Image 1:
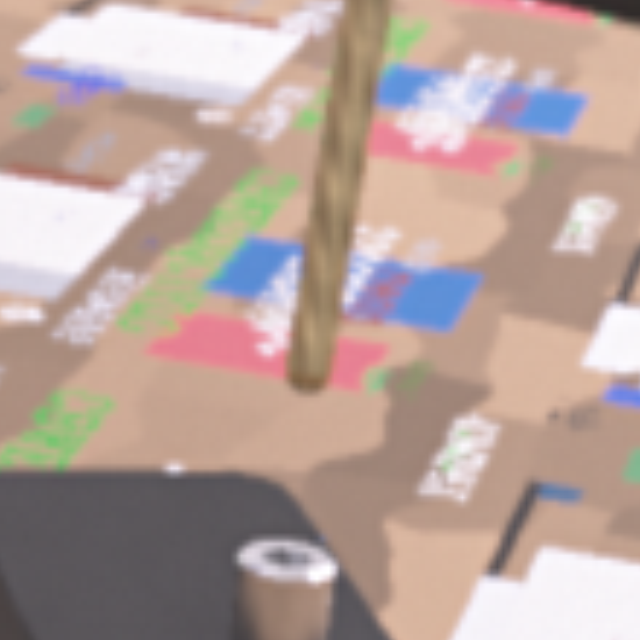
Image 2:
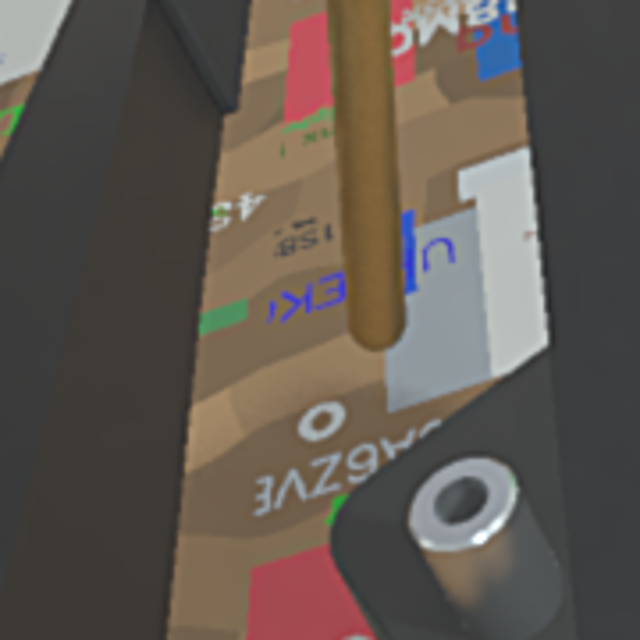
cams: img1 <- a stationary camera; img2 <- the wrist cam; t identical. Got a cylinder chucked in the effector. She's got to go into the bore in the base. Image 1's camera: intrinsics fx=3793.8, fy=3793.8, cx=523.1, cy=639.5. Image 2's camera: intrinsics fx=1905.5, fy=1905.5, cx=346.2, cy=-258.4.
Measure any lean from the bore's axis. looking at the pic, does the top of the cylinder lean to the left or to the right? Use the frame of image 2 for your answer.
right
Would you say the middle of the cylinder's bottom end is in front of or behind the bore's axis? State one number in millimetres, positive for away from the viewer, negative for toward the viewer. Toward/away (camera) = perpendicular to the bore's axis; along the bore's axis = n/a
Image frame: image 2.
0.1
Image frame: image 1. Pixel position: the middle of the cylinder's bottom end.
x=304, y=393
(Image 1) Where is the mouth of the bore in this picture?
x=287, y=557
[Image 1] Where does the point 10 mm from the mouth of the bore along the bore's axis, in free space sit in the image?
x=296, y=471
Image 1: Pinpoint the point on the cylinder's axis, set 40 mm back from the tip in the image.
x=364, y=21
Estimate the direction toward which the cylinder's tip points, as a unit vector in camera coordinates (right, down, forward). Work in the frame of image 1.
[-0.16, 0.99, 0.04]
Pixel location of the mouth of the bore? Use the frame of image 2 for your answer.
x=460, y=500
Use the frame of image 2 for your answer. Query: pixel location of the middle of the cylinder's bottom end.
x=378, y=344
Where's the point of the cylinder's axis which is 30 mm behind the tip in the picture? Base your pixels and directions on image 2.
x=360, y=44
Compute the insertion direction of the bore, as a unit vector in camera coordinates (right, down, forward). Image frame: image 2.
[0.40, 0.85, 0.34]
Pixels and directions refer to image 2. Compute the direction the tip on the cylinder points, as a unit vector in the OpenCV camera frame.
[0.05, 0.93, 0.37]
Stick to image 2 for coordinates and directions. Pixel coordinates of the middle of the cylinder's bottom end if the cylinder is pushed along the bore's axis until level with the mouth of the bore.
x=459, y=500
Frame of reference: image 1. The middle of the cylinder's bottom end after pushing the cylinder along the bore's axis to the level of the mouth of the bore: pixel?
x=286, y=557
